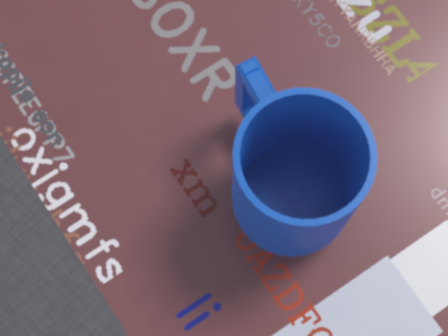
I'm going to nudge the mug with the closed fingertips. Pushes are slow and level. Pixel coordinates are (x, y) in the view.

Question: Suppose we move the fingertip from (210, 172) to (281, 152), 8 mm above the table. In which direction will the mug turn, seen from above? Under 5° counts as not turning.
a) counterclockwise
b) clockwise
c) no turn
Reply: b
